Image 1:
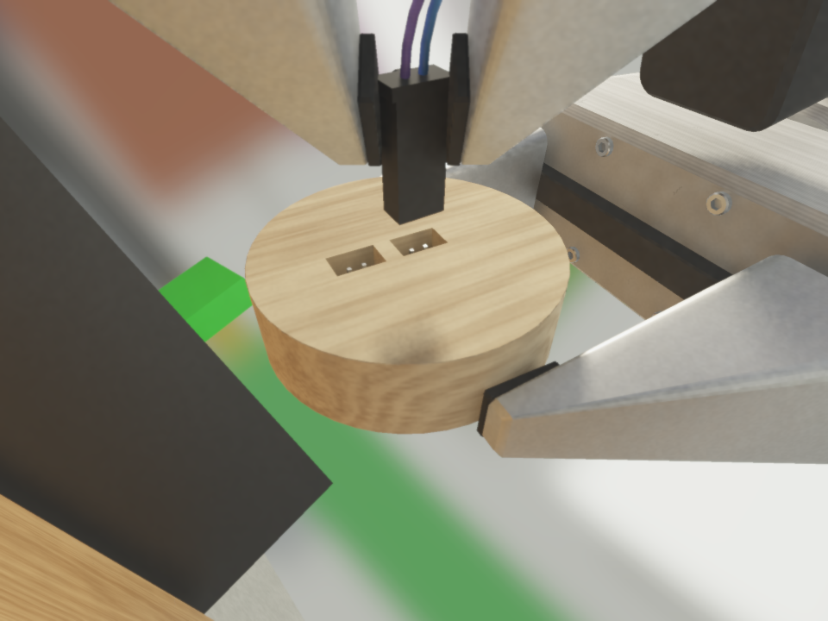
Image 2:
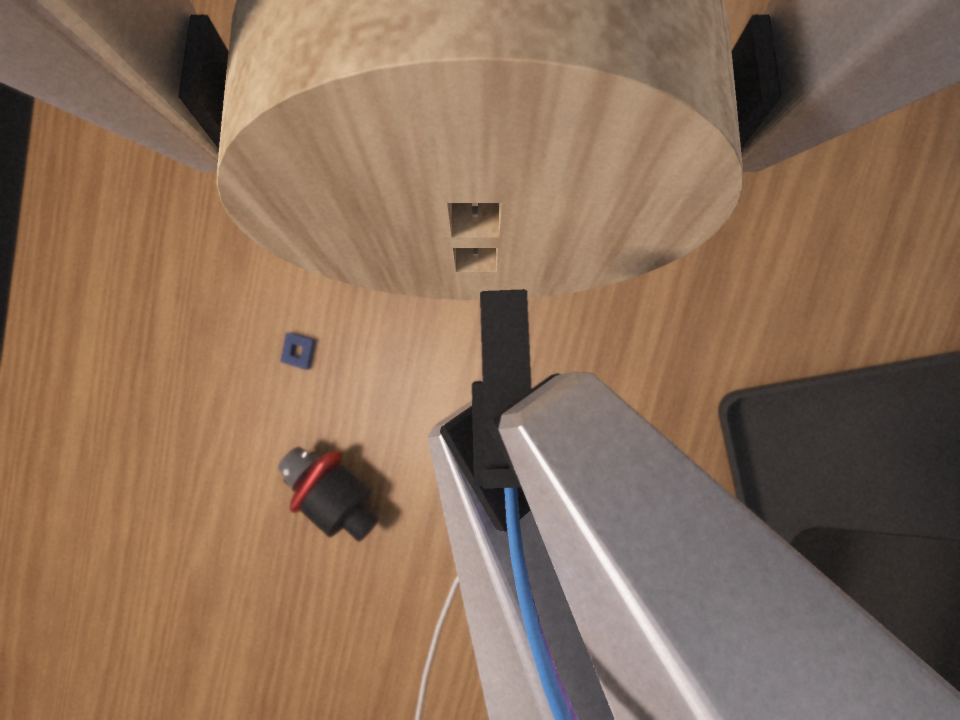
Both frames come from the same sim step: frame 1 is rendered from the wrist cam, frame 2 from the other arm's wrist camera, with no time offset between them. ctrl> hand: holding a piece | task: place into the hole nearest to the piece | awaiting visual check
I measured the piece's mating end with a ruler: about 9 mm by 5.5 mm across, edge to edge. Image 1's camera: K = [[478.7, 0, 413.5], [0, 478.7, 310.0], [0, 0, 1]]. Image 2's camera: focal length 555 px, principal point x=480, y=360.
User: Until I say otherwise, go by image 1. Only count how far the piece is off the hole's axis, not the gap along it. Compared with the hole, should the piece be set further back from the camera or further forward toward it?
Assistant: Further back

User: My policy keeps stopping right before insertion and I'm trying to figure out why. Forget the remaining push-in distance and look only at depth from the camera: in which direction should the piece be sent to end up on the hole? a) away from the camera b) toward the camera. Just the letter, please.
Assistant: a

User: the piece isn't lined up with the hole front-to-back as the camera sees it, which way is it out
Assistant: forward, toward the camera

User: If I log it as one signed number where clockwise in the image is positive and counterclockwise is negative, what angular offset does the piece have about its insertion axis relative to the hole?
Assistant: -3°

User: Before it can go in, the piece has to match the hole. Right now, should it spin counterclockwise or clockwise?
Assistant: clockwise

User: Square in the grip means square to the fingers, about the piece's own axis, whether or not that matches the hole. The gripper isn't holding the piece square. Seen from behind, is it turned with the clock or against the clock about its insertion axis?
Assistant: It's turned against the clock.

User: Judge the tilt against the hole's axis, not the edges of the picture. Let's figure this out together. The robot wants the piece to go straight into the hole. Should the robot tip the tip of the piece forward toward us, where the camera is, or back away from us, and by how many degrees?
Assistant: Forward toward us, 2 degrees.

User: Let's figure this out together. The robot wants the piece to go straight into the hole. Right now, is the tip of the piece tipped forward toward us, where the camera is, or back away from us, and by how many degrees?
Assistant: Back away from us, 2 degrees.

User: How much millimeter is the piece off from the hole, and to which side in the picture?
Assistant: 0.9 mm to the left
